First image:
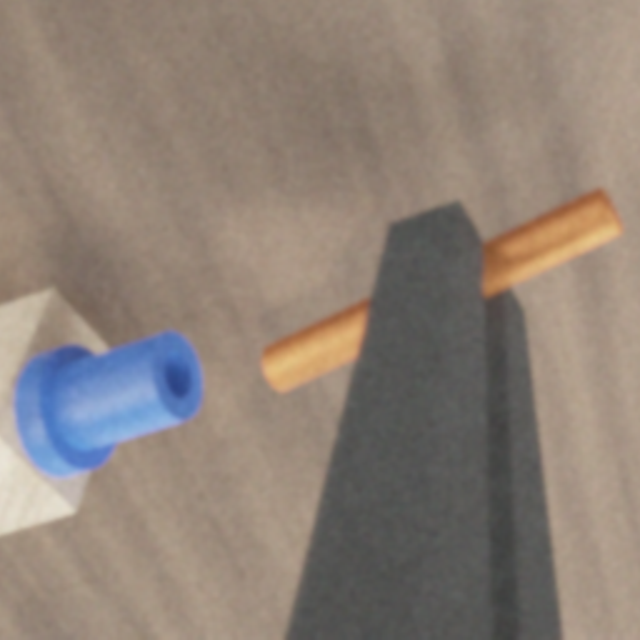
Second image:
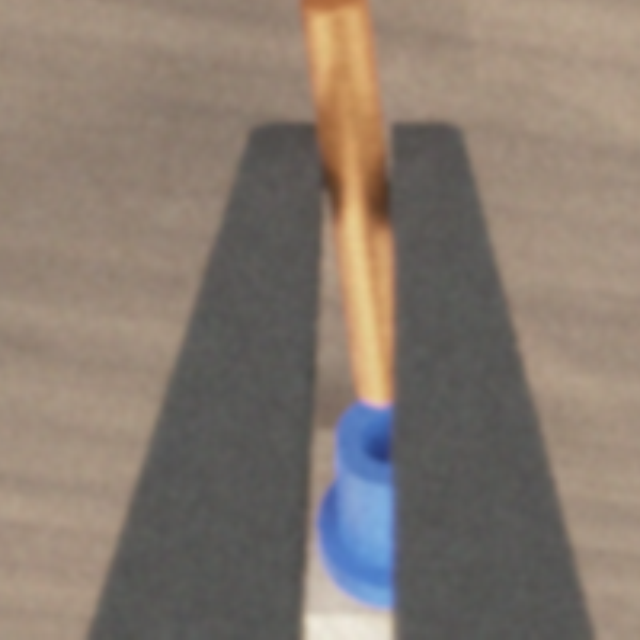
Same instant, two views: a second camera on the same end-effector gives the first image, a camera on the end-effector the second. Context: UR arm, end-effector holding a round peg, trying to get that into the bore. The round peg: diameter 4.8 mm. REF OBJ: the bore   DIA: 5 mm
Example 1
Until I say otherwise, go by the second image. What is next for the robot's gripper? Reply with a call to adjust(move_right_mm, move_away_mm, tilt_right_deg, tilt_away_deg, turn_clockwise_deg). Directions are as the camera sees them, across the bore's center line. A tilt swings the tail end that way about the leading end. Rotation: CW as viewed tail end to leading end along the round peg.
adjust(0.2, 3.5, 5, -5, 0)
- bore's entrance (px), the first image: [177, 375]
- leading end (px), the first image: [274, 368]
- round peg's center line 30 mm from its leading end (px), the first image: [541, 242]
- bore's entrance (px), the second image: [387, 438]
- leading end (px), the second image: [384, 382]
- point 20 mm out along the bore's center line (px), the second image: [386, 283]
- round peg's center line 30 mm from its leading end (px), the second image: [344, 82]
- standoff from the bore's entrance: 12.3 mm
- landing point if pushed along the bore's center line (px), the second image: [385, 475]
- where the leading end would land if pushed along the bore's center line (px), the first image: [168, 401]
